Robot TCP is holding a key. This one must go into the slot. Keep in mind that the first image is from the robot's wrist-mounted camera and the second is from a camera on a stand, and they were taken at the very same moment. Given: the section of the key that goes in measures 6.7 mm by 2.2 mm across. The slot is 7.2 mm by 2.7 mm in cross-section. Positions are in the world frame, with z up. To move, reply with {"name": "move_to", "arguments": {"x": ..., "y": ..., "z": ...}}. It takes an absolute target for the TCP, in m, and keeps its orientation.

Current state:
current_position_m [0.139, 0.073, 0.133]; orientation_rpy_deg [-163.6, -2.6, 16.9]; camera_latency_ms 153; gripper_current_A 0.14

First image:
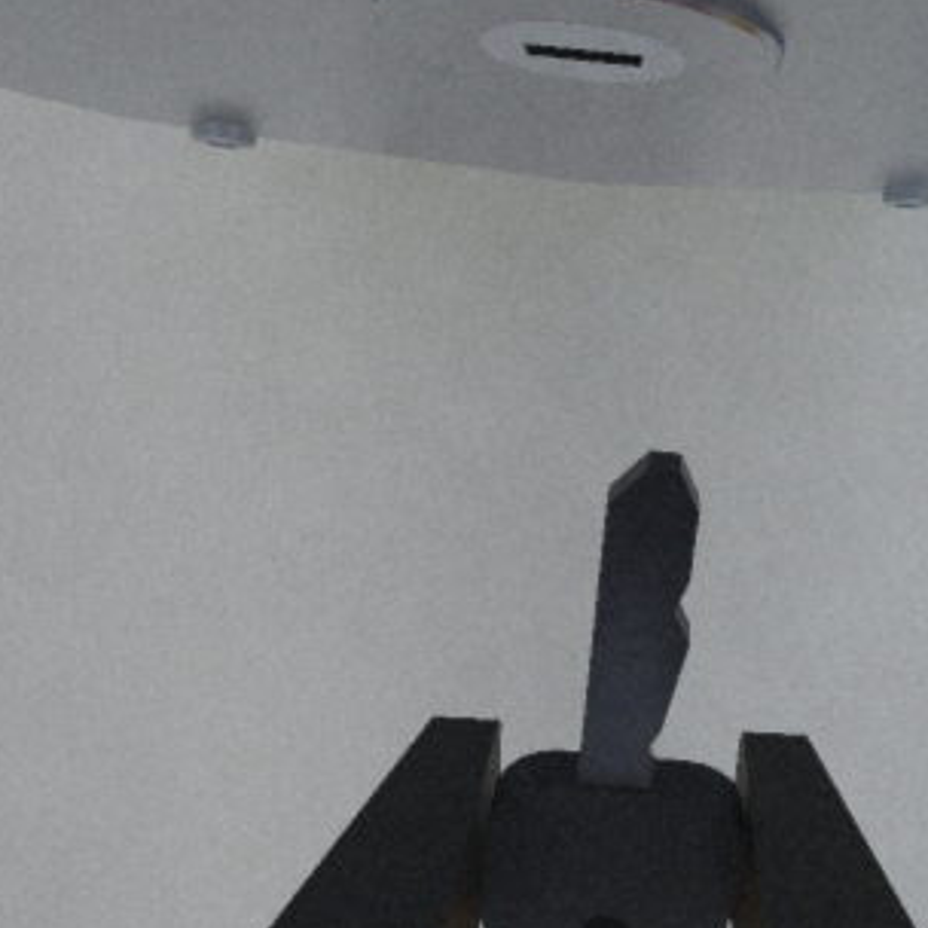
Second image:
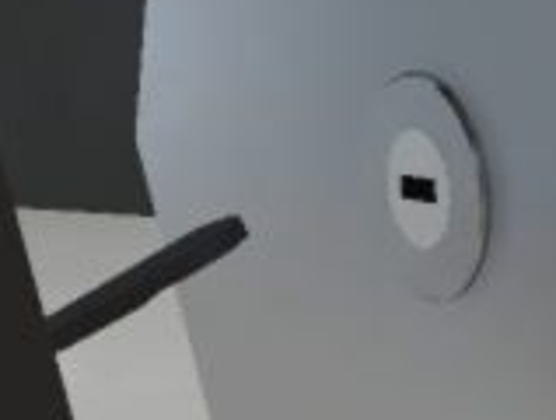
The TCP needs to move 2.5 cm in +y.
{"name": "move_to", "arguments": {"x": 0.139, "y": 0.098, "z": 0.133}}
